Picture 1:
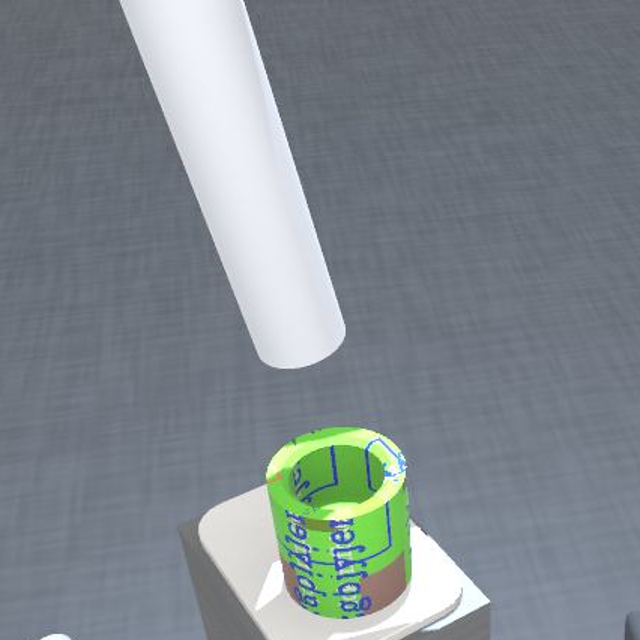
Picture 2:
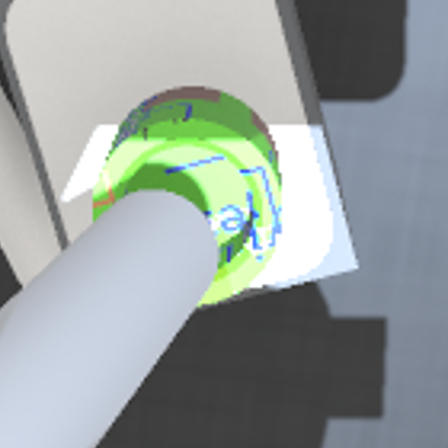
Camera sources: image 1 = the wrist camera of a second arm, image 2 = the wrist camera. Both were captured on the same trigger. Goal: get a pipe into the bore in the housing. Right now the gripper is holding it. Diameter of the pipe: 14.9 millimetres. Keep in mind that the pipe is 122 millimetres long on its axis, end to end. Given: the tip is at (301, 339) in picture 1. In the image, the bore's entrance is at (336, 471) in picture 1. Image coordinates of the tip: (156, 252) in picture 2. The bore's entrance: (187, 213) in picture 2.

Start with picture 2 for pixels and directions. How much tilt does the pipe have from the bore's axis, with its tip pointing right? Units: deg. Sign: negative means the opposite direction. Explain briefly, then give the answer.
Tip at (156, 252)
50 mm back along its center line: (38, 385)
If it were straight, that would be at (129, 387)
The difference has a component of 90.9 px left
At about 10.99 px/mm, that's 90.9 / 10.99 = 8.3 mm
Its tail end leans asin(8.3 / 50) = 10° that way, so its tip points right
Answer: 10
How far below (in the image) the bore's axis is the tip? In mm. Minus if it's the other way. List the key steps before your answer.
Tip at (156, 252), bore at (187, 213)
Gap along the axis ≈ 28.3 mm
Pushed straight in, it lands at (166, 199)
Its miss has a component of 14.9 px toward the top of the picture
Scale that way ≈ 7.48 px/mm
Offset = 14.9 / 7.48 = 2.0 mm
Answer: -2.0
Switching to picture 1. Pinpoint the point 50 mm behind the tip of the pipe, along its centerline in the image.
(197, 43)
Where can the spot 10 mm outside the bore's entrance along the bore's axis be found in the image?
(331, 428)
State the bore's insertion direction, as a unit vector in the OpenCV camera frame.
[0.02, 0.75, 0.66]
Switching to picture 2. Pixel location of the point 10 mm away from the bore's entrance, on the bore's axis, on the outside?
(185, 231)
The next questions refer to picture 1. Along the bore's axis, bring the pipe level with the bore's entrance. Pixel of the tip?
(318, 467)
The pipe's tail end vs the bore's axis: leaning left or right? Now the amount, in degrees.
Left, 9°
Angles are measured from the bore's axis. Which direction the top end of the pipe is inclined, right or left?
It is inclined to the left.
